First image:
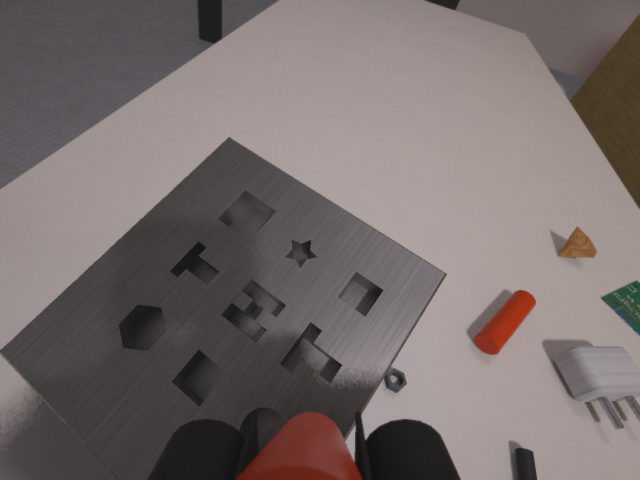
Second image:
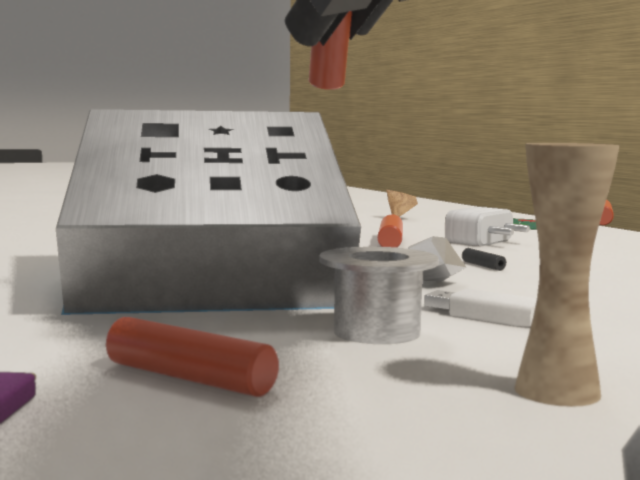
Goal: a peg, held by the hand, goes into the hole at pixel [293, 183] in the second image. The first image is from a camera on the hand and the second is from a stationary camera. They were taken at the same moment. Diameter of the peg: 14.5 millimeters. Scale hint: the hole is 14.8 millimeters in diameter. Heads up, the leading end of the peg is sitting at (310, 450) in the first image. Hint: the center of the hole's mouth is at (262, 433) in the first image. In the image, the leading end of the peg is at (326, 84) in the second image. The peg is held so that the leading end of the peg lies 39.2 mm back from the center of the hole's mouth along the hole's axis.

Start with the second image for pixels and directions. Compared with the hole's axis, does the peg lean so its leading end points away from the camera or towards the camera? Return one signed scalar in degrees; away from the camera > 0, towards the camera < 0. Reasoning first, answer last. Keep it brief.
Leading end at (326, 84)
10 mm back along its center line: (328, 59)
If it were straight, that would be at (328, 59)
The difference has a component of 0.1 px towards the camera
At about 0.77 px/mm, that's 0.1 / 0.77 = 0.1 mm
Its back end leans asin(0.1 / 10) = 1° that way, so its leading end points away from the camera
Final answer: 1

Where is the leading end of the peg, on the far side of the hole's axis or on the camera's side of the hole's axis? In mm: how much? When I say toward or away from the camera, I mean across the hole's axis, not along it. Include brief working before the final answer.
Leading end at (326, 84), hole at (293, 183)
Gap along the axis ≈ 39.2 mm
Pushed straight in, it lands at (320, 173)
Its miss has a component of 12.1 px away from the camera
Scale that way ≈ 1.02 px/mm
Offset = 12.1 / 1.02 = 11.9 mm
Final answer: far side, 11.9 mm

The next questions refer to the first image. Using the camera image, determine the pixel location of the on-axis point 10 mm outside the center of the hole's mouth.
(257, 437)

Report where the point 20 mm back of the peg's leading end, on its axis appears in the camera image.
(307, 473)

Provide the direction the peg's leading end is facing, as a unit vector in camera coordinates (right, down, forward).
[0.00, 0.39, 0.92]

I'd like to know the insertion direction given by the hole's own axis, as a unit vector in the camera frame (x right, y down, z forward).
[0.00, 0.41, 0.91]

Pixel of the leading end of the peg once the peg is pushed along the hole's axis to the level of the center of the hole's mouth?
(313, 430)
